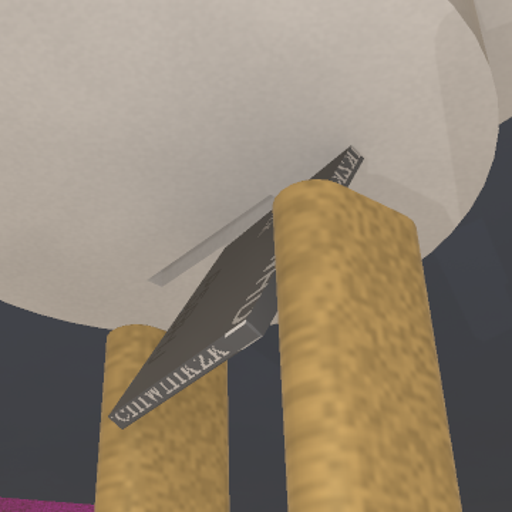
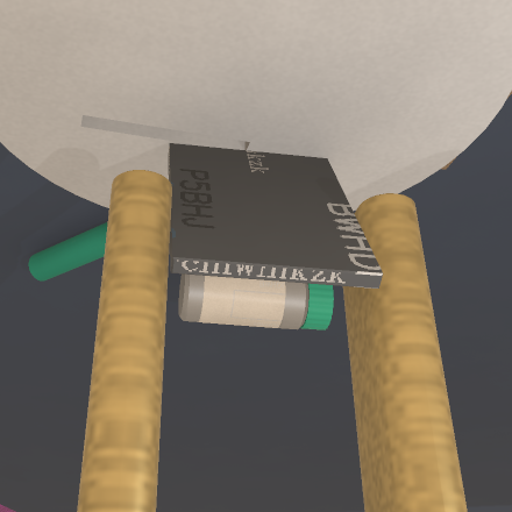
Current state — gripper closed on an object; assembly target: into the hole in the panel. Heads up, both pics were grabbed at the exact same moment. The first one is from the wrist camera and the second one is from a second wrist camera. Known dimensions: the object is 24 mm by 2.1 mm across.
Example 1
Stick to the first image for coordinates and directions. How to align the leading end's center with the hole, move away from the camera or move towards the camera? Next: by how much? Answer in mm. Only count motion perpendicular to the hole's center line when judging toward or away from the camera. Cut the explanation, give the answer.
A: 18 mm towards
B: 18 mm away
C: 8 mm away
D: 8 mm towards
C
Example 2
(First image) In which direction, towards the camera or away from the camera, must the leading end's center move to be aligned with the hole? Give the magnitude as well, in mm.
8 mm away
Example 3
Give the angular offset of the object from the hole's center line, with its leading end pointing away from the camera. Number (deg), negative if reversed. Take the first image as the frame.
+19.1
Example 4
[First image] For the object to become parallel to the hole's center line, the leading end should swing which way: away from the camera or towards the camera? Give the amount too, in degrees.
19.1° towards
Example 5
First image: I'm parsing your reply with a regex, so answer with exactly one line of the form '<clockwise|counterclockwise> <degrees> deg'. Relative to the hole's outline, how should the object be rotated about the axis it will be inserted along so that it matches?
clockwise 5.4 deg
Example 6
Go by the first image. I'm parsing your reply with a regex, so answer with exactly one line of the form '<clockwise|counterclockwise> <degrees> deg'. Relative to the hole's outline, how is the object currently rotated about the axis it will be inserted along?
counterclockwise 5.4 deg
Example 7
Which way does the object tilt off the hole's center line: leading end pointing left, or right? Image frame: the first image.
Right
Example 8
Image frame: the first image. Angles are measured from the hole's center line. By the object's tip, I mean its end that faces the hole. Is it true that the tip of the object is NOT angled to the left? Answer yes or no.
yes
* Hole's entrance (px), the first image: (212,244)
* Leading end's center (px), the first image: (290,205)
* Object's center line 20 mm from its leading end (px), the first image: (226,305)
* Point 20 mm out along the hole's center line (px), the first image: (212,384)
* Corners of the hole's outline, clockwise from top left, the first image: (146,280), (270,194), (286,203), (162,287)
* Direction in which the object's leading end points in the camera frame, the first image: [0.41, -0.57, 0.72]
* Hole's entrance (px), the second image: (166,134)
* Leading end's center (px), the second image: (248,156)
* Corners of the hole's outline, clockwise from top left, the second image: (82,115), (250,142), (245,152), (80,126)
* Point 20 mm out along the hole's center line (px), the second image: (159,254)
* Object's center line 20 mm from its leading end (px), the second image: (265,221)
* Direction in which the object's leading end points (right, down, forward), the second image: [-0.07, -0.45, 0.89]
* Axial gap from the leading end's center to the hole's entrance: 1 mm
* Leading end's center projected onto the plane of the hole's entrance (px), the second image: (248,153)
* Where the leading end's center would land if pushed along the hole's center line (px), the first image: (289,201)
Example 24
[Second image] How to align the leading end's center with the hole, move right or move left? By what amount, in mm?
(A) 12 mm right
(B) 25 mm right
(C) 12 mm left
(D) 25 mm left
C
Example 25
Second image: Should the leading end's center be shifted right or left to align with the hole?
Left
